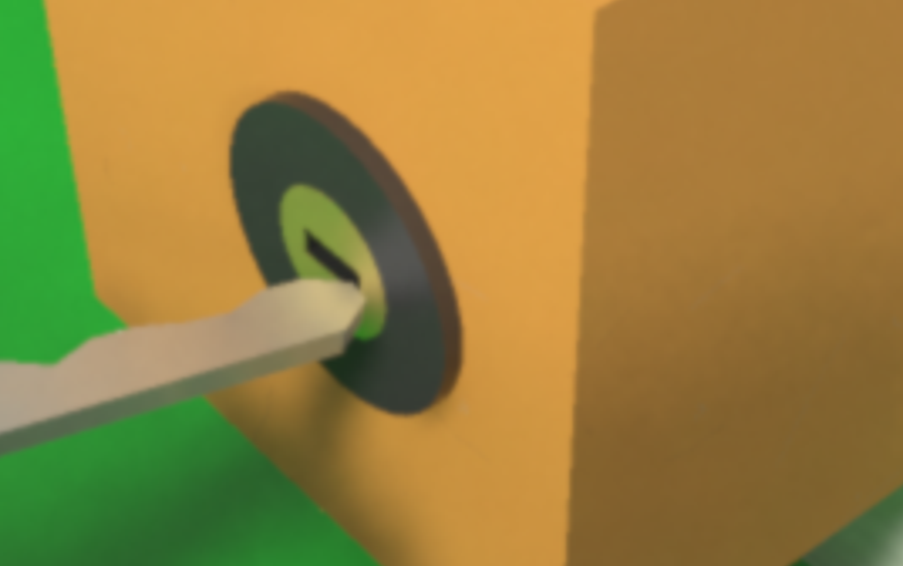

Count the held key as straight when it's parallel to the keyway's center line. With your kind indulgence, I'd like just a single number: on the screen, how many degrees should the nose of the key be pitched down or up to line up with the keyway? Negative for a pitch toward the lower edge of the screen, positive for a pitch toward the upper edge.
+12.0°
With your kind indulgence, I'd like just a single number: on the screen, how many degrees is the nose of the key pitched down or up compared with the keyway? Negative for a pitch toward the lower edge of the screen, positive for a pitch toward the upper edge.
-12.0°
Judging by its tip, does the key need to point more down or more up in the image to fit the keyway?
up
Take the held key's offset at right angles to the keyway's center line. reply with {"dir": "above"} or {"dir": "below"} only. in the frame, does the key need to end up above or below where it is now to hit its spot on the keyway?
{"dir": "above"}
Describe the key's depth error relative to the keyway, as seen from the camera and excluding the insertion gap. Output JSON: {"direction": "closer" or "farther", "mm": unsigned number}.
{"direction": "closer", "mm": 1.2}
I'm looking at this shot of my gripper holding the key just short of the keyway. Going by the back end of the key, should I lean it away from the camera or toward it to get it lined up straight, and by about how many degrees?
Away from the camera, 2.9°
